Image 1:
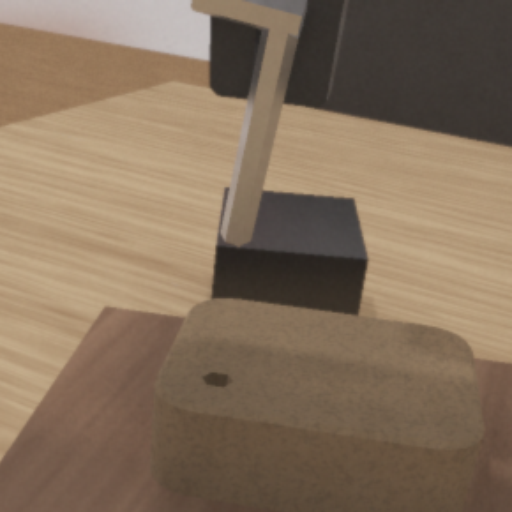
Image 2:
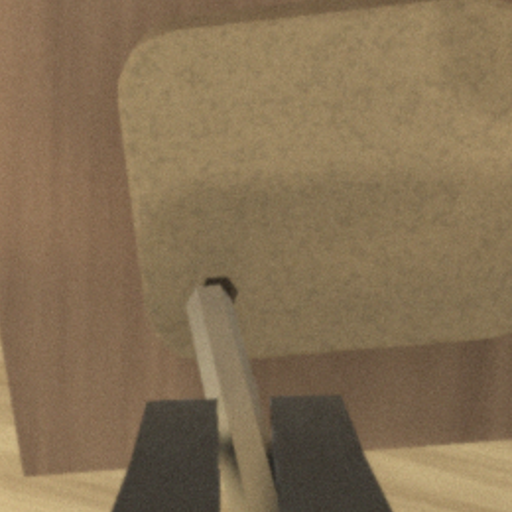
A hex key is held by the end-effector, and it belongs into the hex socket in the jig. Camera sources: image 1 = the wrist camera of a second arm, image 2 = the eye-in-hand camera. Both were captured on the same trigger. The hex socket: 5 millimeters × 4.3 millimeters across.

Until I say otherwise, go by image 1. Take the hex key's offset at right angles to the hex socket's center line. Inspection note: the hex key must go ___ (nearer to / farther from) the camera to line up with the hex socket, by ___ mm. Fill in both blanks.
Nearer to, 7.4 mm
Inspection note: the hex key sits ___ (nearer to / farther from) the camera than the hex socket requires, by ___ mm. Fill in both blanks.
Farther from, 7.4 mm
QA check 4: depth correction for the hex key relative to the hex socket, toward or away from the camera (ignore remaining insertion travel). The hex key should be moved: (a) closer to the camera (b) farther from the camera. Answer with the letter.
a
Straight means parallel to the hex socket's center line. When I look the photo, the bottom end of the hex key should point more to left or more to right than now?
right
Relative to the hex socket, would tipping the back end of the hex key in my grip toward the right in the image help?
No
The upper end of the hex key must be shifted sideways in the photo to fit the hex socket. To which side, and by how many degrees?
Left, 5.8°
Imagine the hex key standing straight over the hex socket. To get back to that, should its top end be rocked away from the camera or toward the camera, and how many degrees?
Away from the camera, 14.0 degrees.
